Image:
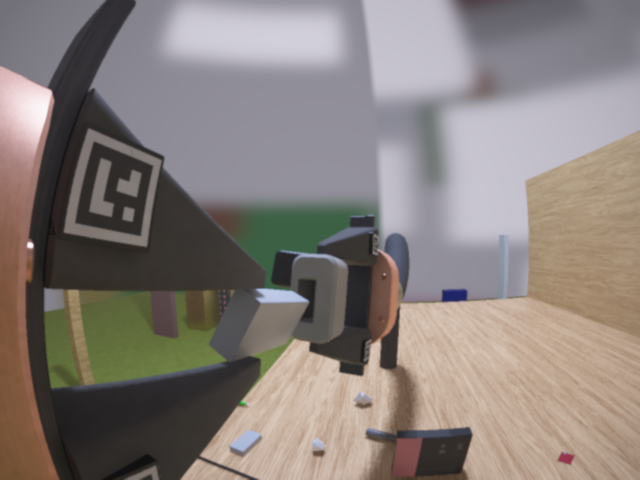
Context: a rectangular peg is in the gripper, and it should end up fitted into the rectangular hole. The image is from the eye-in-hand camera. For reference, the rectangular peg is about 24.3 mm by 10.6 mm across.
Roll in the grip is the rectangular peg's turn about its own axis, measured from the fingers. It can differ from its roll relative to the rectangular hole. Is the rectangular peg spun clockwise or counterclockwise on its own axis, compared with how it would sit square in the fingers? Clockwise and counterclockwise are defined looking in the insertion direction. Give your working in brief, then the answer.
Across its leading end, its midline runs from [277, 338] to [300, 296]
Square in the fingers, that would run from [286, 342] to [290, 292]
So it's rolled about 25° clockwise
Final answer: clockwise
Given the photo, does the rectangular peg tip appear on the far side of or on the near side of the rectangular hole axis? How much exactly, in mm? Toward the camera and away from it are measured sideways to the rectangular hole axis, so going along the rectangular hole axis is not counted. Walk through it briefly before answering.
Leading end at [288, 317], rectangular hole at [304, 300]
Gap along the axis ≈ 25.2 mm
Pushed straight in, it lands at [308, 313]
Its miss has a component of 1.4 px to the near side
Scale that way ≈ 1.63 px/mm
Offset = 1.4 / 1.63 = 0.9 mm
Final answer: near side, 0.9 mm
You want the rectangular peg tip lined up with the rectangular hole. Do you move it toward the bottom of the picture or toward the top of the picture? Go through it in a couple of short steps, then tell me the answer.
Leading end at [288, 317], rectangular hole at [304, 300]
Gap along the axis ≈ 25.2 mm
Pushed straight in, it lands at [308, 313]
Its miss has a component of 13.0 px toward the bottom of the picture
Scale that way ≈ 1.76 px/mm
Offset = 13.0 / 1.76 = 7.4 mm
Final answer: up
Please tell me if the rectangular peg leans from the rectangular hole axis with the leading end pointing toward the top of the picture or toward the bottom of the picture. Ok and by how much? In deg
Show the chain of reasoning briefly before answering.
Leading end at [288, 317]
30 mm back along its center line: [259, 321]
If it were straight, that would be at [255, 324]
The difference has a component of 1.7 px toward the top of the picture
At about 2.56 px/mm, that's 1.7 / 2.56 = 0.7 mm
Its back end leans asin(0.7 / 30) = 1° that way, so its leading end points toward the bottom of the picture
Final answer: down, 1 degree
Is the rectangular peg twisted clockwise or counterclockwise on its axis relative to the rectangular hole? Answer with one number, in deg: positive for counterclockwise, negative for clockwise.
-24
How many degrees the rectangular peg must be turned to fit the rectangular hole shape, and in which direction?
24° counterclockwise
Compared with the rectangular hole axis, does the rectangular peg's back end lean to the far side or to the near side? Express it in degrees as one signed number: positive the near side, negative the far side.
4
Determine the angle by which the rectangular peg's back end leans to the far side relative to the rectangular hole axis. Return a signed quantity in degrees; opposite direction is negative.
-4
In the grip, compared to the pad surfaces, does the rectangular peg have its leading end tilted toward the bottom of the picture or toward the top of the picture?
down
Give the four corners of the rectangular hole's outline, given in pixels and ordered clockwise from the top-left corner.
[297, 278], [315, 280], [312, 323], [294, 321]
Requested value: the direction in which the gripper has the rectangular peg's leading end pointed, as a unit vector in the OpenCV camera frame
[0.28, 0.20, 0.94]
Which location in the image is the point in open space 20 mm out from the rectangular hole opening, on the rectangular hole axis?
[289, 302]
